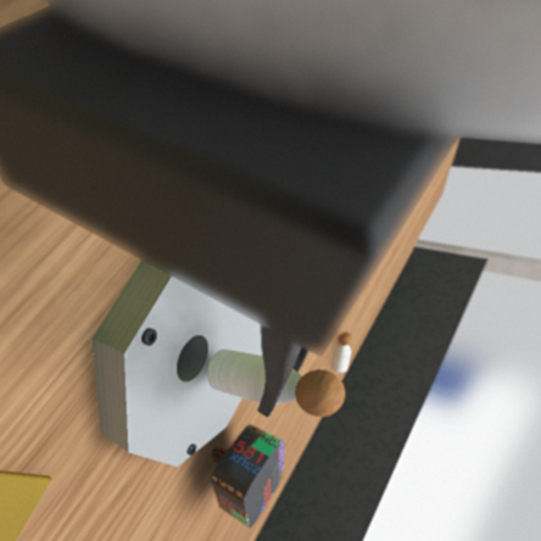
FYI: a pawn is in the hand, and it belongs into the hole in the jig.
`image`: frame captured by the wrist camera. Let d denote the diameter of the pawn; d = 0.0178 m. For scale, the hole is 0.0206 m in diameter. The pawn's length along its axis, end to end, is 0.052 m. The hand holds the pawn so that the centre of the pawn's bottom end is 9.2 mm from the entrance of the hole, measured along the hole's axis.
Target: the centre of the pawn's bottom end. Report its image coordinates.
[221, 369]
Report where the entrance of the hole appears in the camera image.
[193, 358]
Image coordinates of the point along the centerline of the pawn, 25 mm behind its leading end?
[271, 381]
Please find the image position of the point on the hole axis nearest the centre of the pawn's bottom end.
[211, 366]
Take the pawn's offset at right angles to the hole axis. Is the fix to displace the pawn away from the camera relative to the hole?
No
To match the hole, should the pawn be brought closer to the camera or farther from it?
Closer
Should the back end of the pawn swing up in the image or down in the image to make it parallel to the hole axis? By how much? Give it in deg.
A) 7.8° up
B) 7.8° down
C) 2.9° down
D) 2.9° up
B
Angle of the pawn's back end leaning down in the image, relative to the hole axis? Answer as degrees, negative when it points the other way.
-7.8
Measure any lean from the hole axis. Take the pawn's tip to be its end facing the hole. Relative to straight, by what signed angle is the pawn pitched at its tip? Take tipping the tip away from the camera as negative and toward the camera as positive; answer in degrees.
-12.1°
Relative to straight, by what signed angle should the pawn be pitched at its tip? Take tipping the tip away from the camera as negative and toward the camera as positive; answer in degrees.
+12.1°
